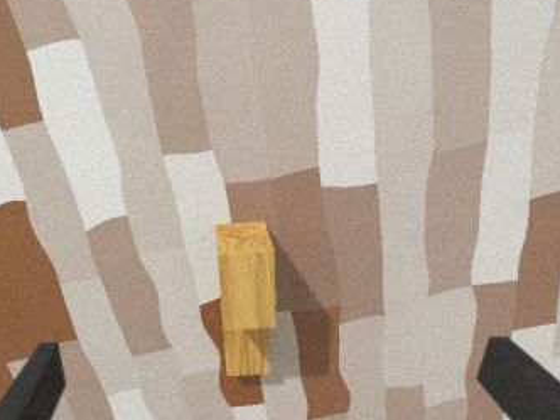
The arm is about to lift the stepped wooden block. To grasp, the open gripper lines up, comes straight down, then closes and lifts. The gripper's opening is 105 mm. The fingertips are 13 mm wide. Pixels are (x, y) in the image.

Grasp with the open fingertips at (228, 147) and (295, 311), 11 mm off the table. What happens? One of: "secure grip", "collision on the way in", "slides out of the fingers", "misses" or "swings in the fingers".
slides out of the fingers
